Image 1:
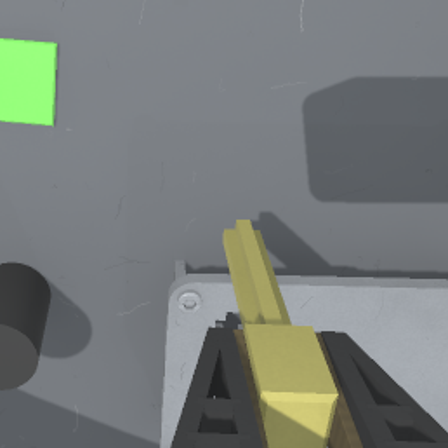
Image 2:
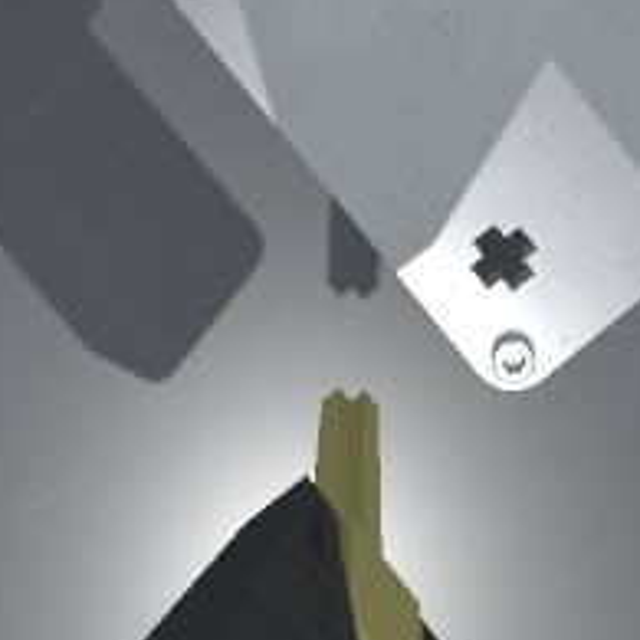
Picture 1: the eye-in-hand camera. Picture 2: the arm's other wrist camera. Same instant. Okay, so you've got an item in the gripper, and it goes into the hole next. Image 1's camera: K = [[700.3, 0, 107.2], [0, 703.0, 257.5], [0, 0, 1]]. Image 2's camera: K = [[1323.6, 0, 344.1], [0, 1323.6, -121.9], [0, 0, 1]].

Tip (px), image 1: (241, 235)
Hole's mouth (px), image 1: (233, 327)
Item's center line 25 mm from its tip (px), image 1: (256, 289)
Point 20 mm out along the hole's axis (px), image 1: (242, 374)
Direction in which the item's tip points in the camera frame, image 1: [0.04, -0.48, 0.87]
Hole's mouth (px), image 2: (503, 258)
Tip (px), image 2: (348, 416)
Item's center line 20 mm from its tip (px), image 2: (346, 479)
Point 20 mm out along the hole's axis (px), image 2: (521, 299)
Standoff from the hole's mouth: 6.4 mm
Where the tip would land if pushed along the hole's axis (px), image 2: (348, 399)
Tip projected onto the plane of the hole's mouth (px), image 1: (237, 223)
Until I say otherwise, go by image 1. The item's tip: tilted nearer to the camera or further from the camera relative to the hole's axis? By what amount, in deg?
Further, 1°
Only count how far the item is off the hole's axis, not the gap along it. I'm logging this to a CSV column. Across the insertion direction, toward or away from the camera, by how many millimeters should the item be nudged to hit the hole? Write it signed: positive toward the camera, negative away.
-31.1
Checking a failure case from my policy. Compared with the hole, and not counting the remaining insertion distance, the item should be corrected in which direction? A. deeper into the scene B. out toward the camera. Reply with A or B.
A
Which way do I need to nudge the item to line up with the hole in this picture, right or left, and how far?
Left, 7.1 mm
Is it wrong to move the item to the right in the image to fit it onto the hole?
Yes
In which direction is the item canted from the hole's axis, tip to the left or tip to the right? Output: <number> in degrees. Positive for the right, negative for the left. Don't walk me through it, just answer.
0
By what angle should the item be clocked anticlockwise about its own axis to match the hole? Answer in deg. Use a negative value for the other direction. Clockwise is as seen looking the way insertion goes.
1
